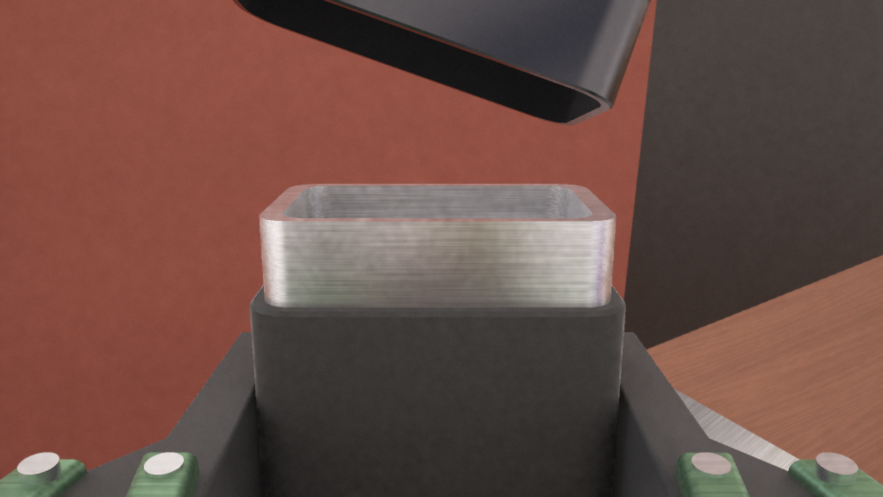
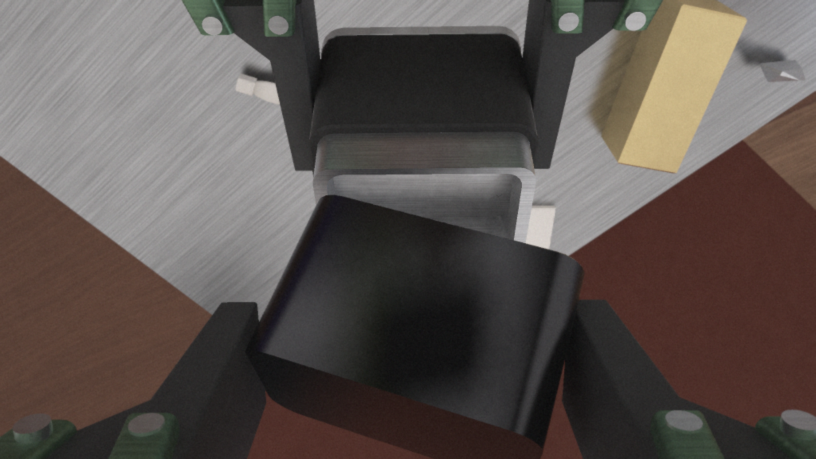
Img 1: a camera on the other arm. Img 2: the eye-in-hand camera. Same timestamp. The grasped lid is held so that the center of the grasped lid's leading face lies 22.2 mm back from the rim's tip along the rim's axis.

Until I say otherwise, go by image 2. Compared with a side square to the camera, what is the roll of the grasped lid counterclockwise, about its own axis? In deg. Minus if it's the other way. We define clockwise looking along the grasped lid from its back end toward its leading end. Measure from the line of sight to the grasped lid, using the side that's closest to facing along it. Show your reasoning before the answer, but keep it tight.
Across its leading end, its midline runs from (325, 232) to (575, 300)
Square to the camera, that would run from (324, 222) to (570, 310)
So it's rolled about 9° counterclockwise
Answer: 9
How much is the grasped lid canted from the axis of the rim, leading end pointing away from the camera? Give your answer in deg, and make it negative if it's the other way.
-10
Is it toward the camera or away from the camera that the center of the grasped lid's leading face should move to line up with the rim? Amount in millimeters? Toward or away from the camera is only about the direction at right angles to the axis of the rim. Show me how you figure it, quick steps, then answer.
Image 2: leading end at (445, 265), rim at (423, 215)
Image 1: leading end at (407, 53), rim at (437, 200)
Let g be the gap along the axis, d the offset away from image 2's camera, and s the offset to the right in image 2
s ≈ 4.5 mm
In image 2 it looks 10.7 mm out along the axis: 0.71 g + 0.7 d - 0.01 s = 10.7
In image 1 it looks 20.4 mm out along the axis: 0.98 g + 0.19 d - 0.01 s = 20.4
Solving: g = 22.3 mm, d = -7.2 mm
Answer: 7.2 mm away
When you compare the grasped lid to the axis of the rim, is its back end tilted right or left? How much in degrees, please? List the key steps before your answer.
Leading end at (445, 265)
30 mm back along its center line: (399, 396)
If it were straight, that would be at (451, 391)
The difference has a component of 53.5 px left
At about 5.39 px/mm, that's 53.5 / 5.39 = 9.9 mm
Its back end leans asin(9.9 / 30) = 19° that way, so its leading end points right
Answer: 19 degrees left
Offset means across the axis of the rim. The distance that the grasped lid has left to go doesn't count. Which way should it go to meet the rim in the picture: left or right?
Left
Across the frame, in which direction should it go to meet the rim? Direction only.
left
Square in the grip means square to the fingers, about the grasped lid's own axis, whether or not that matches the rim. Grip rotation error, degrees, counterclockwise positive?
+2°
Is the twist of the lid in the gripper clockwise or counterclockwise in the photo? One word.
counterclockwise
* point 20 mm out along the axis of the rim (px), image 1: (437, 68)
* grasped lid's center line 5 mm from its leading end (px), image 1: (419, 19)
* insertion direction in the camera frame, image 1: [0.00, 0.96, 0.27]
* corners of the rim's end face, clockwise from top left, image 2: (310, 169), (538, 167), (523, 255), (323, 256)
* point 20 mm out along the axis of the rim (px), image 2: (425, 279)
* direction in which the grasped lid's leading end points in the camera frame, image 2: [0.32, -0.81, 0.48]
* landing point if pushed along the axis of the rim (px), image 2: (442, 192)
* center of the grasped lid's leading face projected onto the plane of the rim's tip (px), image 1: (409, 210)
